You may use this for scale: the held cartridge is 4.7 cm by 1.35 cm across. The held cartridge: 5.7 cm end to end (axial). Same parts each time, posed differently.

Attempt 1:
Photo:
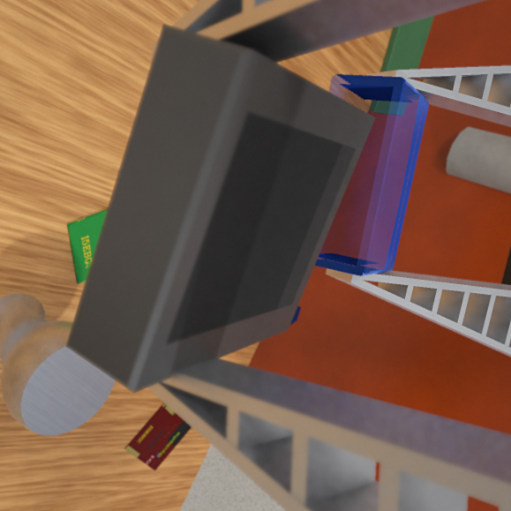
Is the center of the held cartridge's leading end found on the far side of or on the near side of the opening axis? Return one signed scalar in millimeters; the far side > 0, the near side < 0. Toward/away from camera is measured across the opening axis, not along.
-8.2
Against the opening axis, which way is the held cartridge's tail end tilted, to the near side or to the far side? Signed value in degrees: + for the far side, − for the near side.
-2
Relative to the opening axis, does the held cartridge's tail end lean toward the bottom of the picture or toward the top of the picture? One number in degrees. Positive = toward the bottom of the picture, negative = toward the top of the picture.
+1
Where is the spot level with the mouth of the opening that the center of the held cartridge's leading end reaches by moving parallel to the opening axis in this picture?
(366, 222)

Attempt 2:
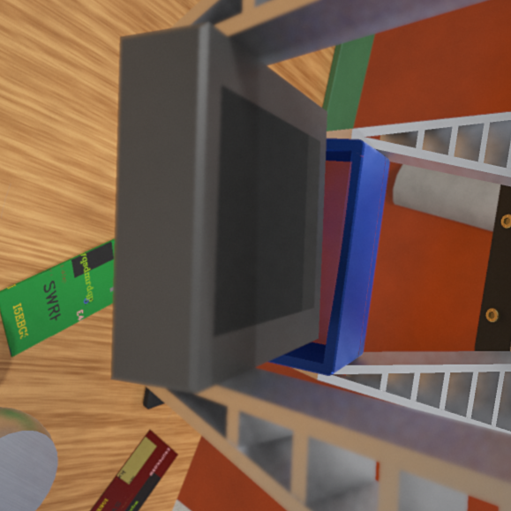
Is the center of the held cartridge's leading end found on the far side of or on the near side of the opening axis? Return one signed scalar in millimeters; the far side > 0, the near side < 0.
-0.9
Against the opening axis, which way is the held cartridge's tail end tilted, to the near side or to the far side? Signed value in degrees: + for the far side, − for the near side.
-1
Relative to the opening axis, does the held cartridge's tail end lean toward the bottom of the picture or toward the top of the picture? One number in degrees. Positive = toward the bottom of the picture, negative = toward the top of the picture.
0
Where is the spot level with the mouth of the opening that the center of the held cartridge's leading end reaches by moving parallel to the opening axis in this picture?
(309, 227)

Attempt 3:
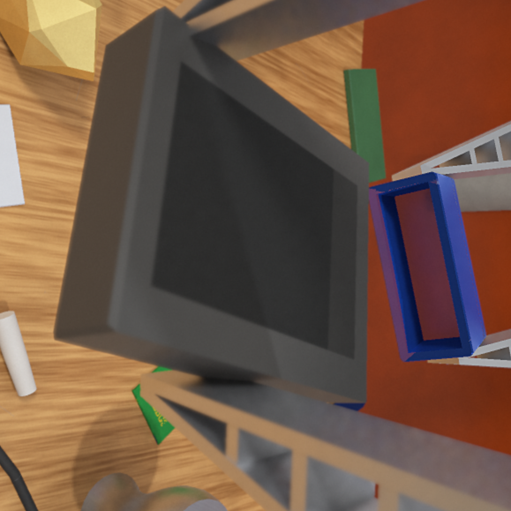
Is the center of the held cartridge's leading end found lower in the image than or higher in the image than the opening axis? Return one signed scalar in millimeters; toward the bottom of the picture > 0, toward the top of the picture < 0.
-2.6
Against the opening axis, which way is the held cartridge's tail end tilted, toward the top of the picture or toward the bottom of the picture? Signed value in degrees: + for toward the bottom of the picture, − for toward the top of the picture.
-20
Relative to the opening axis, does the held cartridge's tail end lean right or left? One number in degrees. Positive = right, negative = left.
-15
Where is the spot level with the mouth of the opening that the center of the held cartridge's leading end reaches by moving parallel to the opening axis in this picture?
(418, 260)
